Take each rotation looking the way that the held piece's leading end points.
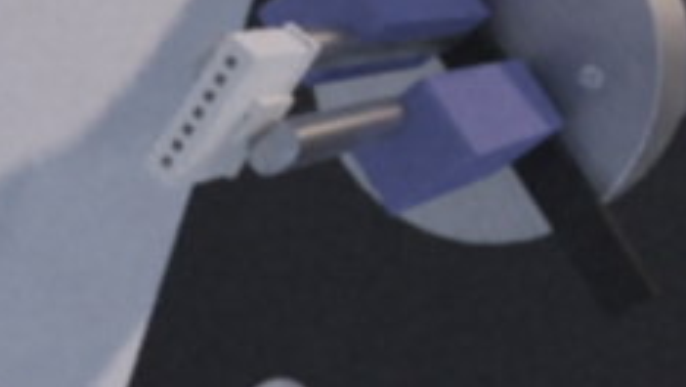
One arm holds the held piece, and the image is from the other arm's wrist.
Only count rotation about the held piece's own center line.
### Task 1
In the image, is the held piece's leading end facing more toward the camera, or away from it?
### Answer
toward
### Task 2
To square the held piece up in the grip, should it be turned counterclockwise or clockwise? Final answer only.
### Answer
counterclockwise
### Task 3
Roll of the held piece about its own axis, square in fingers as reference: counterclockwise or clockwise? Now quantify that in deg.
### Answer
clockwise, 18 degrees
